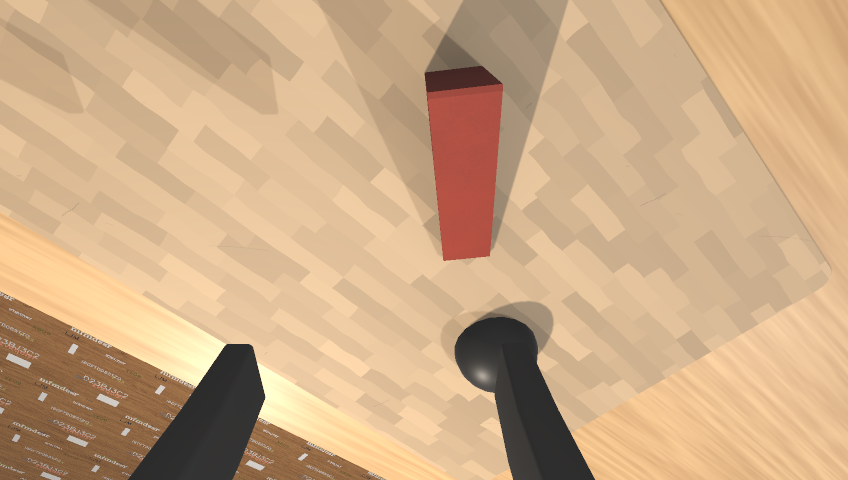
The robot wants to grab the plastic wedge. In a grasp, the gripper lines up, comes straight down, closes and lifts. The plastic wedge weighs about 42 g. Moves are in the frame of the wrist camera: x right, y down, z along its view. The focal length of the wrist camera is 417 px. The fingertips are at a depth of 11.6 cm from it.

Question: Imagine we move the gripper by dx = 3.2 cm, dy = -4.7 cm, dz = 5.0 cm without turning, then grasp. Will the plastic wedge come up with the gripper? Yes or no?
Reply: No

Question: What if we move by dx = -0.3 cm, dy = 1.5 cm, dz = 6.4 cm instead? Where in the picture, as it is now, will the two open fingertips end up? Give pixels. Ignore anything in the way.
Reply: (311, 360) and (464, 359)

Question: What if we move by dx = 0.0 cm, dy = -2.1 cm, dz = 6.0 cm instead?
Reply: (315, 277) and (472, 276)

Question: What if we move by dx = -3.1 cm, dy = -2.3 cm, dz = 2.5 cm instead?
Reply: (197, 280) and (393, 280)
